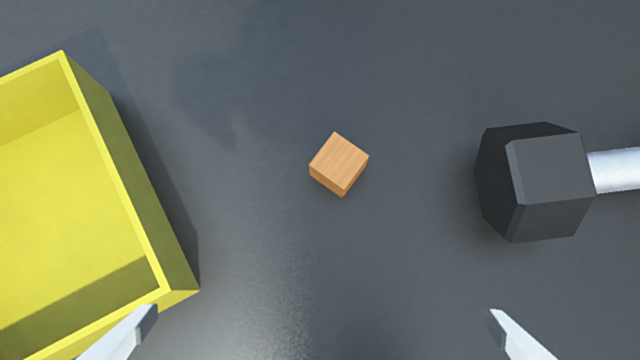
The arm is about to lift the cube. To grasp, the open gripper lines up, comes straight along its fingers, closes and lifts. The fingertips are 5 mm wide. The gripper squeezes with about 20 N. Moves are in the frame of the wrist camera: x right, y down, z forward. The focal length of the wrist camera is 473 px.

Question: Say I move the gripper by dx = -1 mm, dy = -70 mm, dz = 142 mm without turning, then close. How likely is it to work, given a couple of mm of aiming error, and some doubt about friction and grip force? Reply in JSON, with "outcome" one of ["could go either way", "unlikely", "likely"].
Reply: {"outcome": "unlikely"}

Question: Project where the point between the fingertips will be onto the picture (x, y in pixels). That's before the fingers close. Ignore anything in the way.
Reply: (319, 135)

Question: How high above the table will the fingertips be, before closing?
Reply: 18 mm

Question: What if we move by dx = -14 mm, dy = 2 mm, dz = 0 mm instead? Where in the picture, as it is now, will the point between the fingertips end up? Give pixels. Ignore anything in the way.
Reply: (277, 319)

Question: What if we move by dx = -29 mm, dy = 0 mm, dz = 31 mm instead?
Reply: (244, 290)
